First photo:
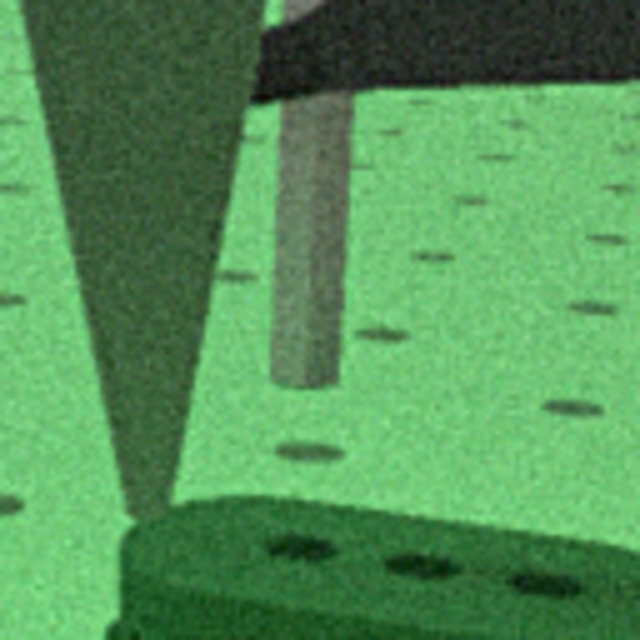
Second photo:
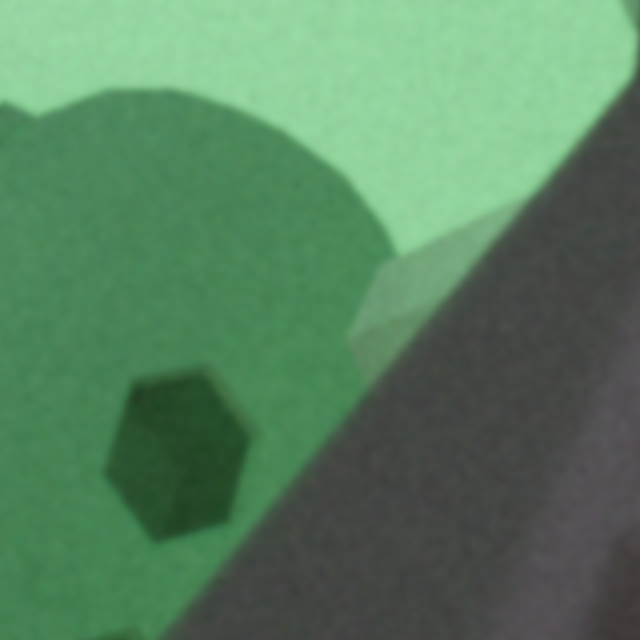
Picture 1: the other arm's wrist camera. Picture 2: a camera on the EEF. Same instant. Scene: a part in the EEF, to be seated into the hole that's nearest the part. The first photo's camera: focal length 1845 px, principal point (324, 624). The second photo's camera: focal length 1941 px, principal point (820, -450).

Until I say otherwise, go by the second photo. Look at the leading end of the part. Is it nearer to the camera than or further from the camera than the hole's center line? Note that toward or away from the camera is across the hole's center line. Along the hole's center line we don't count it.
Further
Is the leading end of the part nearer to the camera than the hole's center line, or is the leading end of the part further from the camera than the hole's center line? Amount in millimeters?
Further, 1.5 mm
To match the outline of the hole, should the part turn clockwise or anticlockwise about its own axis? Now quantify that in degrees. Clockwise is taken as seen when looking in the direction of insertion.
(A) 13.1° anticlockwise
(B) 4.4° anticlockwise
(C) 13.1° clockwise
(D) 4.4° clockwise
A
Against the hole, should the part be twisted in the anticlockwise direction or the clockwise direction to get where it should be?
anticlockwise
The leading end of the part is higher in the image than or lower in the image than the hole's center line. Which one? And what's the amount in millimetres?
Higher, 0.2 mm
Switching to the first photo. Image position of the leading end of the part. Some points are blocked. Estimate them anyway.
(304, 381)
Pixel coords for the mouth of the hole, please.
(303, 546)
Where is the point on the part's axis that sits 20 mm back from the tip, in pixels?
(312, 205)
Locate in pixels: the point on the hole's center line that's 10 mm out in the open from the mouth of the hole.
(307, 465)
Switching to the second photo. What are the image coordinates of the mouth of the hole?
(184, 454)
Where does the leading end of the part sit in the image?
(411, 348)
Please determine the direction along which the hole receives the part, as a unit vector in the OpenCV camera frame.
[-0.72, 0.48, 0.50]
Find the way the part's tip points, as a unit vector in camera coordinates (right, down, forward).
[-0.72, 0.48, 0.50]
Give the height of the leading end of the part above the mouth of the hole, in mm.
19.6 mm
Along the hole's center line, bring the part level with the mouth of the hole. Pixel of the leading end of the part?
(204, 441)
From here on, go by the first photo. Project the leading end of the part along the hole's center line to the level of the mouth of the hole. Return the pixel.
(297, 542)
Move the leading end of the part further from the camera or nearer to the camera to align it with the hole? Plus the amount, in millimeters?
Nearer, 1.3 mm
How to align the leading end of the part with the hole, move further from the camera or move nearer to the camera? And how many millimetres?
Nearer, 1.3 mm
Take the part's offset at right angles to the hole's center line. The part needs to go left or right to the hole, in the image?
Right
